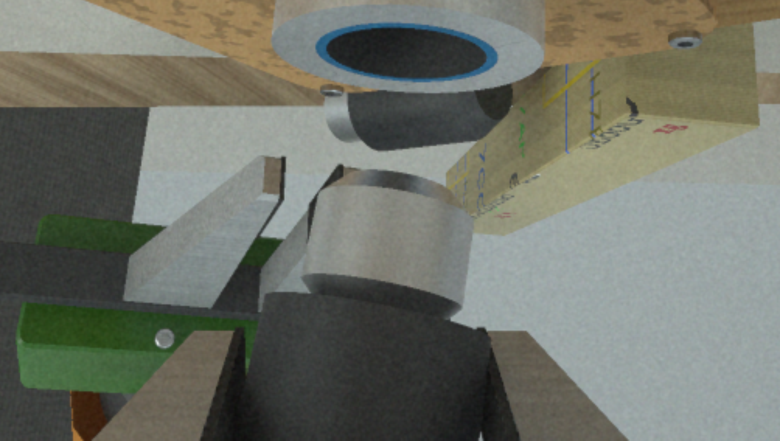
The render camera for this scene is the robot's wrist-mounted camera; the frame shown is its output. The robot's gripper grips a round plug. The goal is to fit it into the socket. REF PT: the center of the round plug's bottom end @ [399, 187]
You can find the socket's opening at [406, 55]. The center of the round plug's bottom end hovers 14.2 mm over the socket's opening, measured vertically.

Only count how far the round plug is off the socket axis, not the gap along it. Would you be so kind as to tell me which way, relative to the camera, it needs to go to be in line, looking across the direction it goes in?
Toward the camera

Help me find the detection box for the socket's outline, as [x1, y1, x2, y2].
[326, 26, 486, 78]

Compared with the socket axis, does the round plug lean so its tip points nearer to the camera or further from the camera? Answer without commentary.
Further

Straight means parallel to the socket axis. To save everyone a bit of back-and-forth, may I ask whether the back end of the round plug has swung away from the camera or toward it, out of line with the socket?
Toward

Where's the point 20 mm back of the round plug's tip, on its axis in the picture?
[366, 380]

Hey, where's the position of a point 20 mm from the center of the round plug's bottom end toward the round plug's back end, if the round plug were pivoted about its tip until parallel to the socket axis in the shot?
[387, 383]

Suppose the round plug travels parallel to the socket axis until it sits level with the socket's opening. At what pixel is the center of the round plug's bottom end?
[407, 63]

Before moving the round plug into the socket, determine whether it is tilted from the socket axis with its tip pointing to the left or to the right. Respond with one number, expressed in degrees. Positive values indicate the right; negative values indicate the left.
6

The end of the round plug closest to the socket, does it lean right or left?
It leans right.

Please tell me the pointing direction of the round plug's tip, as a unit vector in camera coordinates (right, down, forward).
[0.18, -0.90, 0.39]

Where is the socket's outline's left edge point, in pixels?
[326, 50]
